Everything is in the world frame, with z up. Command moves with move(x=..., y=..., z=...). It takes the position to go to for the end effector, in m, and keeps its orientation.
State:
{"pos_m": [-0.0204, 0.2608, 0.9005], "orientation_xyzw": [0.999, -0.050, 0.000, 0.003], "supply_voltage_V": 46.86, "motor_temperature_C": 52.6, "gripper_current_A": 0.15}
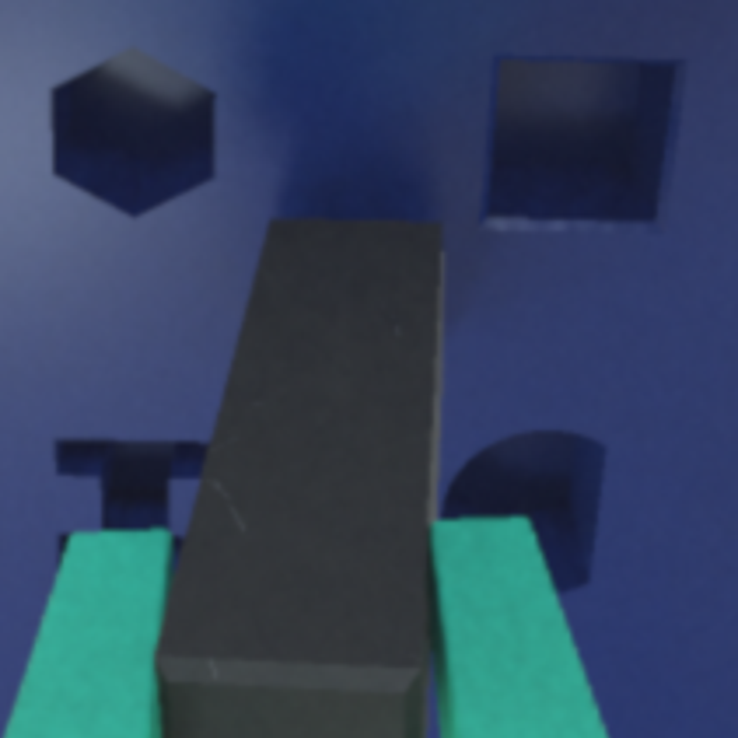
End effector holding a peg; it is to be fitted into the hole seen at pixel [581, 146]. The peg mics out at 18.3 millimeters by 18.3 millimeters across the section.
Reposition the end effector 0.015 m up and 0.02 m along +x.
move(x=-0.0004, y=0.2608, z=0.9155)
